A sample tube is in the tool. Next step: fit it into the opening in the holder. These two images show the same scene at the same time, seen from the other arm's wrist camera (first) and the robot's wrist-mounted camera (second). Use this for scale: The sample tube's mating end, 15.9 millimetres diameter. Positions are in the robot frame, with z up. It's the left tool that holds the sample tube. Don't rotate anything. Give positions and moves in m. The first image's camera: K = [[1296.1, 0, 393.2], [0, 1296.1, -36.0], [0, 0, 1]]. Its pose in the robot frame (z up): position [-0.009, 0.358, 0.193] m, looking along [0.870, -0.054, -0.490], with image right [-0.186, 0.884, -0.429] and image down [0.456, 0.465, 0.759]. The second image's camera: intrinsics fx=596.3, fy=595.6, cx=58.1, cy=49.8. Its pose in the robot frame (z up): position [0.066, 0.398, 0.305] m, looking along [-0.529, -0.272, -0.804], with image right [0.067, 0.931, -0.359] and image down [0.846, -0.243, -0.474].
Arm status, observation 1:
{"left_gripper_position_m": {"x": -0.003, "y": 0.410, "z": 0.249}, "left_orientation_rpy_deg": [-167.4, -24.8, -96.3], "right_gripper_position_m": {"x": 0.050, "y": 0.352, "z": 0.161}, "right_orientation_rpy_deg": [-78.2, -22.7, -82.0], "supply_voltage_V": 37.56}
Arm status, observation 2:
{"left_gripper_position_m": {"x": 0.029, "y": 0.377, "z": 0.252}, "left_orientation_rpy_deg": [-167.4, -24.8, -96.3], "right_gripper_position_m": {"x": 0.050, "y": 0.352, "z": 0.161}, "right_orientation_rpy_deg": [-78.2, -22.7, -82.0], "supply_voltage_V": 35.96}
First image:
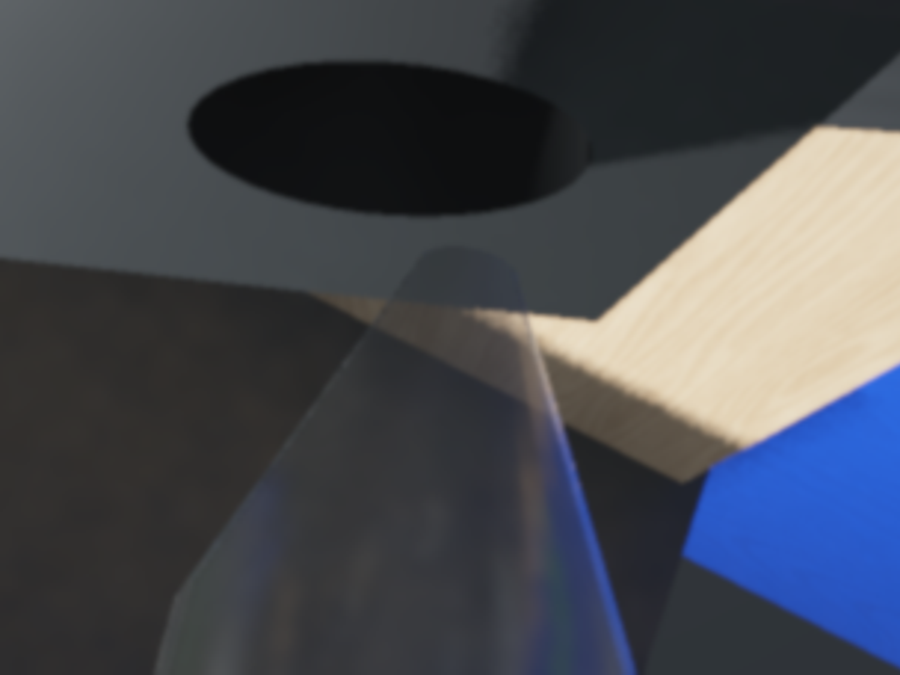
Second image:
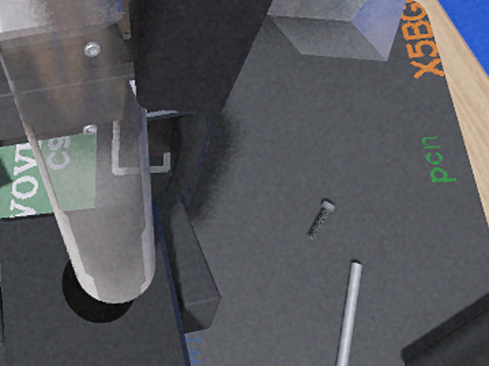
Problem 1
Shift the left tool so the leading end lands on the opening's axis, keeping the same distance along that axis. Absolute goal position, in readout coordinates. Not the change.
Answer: {"x": 0.027, "y": 0.373, "z": 0.253}

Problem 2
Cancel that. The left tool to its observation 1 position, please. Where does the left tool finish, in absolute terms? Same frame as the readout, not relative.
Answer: {"x": -0.003, "y": 0.410, "z": 0.249}
